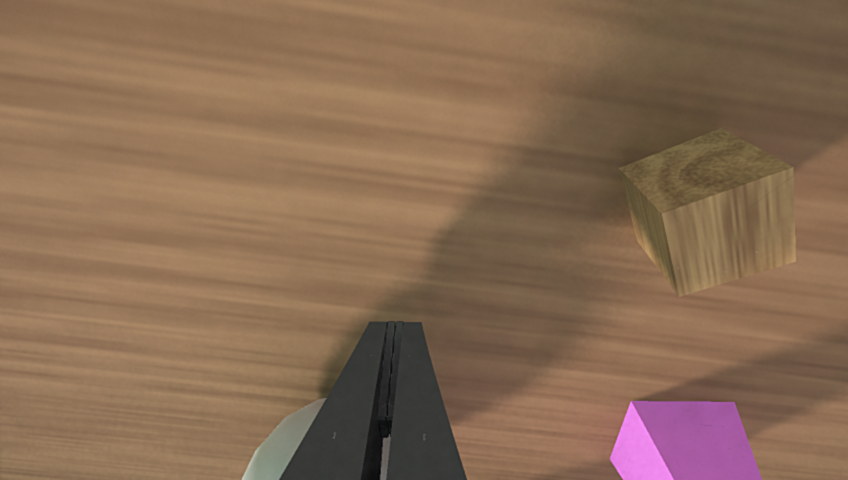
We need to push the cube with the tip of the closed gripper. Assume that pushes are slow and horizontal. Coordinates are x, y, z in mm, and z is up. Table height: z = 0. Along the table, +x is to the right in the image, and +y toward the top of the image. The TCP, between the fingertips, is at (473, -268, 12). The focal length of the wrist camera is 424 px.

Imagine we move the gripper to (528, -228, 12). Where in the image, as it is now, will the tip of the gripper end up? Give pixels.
(655, 191)

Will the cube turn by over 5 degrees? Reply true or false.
true

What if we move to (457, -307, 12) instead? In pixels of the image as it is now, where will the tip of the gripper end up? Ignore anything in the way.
(349, 422)
